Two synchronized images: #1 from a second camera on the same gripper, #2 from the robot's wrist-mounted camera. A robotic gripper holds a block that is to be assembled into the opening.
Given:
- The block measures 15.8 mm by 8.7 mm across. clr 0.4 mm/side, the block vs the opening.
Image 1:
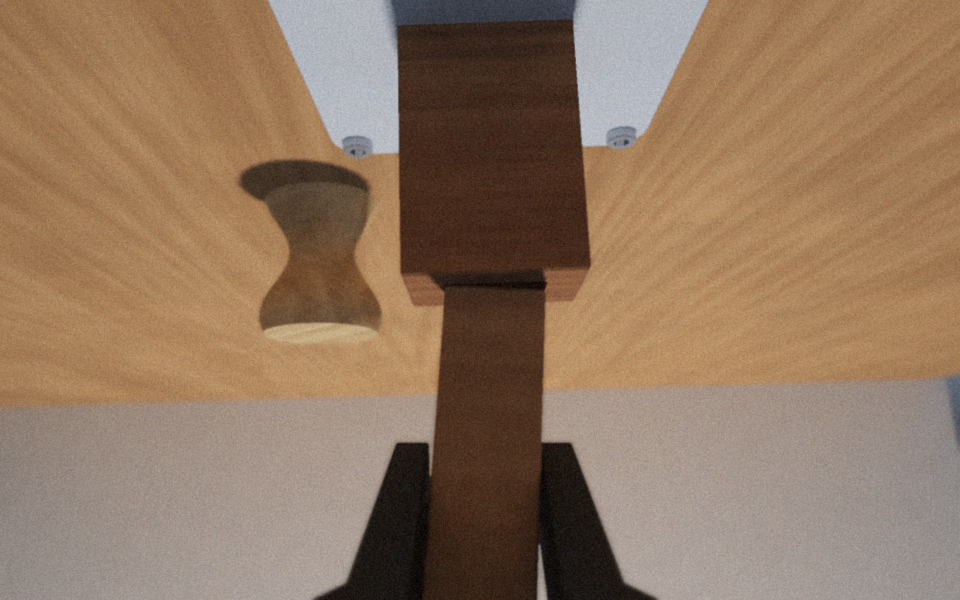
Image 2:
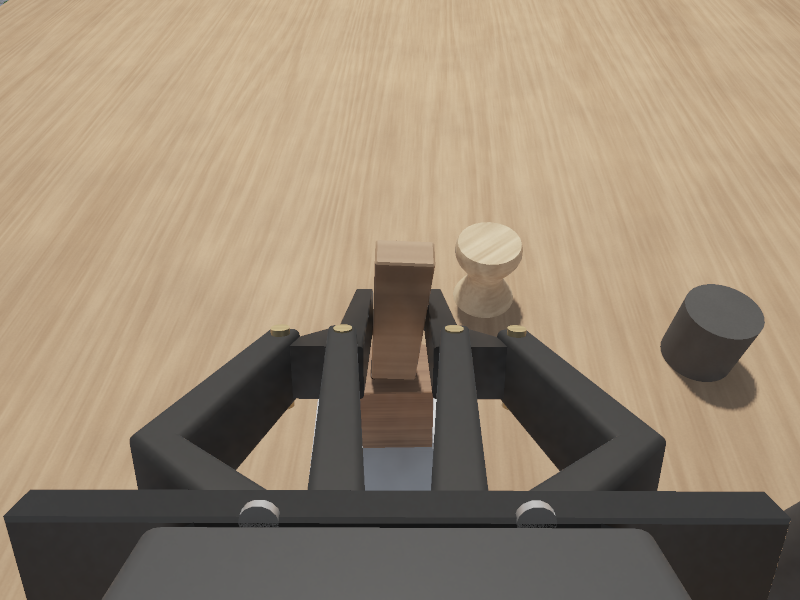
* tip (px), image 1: (495, 295)
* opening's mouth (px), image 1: (494, 289)
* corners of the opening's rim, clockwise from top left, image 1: (442, 284), (548, 280), (543, 294), (445, 298)
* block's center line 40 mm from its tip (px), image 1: (481, 558)
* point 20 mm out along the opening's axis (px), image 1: (500, 413)
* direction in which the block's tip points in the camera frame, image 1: [0.05, -0.94, 0.32]
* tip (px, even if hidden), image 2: (393, 368)
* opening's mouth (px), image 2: (393, 367)
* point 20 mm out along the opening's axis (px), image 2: (391, 334)
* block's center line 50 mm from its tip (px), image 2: (401, 284)
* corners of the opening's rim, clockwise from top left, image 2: (371, 357), (415, 356), (416, 378), (370, 379)
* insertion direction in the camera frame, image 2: [0.03, 0.67, 0.75]
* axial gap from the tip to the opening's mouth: 0.0012 m
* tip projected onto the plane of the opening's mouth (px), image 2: (393, 370)
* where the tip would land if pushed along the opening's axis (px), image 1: (494, 288)

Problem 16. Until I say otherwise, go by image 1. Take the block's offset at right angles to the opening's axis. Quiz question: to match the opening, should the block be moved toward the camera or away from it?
Away from it

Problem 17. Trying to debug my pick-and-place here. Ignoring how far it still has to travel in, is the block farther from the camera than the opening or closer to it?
Closer

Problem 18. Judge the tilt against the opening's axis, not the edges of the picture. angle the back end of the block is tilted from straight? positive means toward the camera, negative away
+6°

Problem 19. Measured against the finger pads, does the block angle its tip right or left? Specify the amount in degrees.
right, 3°

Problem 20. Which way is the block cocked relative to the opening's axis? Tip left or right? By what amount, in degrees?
right, 5°

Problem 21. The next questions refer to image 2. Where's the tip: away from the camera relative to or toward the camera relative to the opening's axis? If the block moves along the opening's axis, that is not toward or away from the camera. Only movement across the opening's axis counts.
toward

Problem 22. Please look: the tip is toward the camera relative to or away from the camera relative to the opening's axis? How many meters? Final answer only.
toward, 0.0012 m
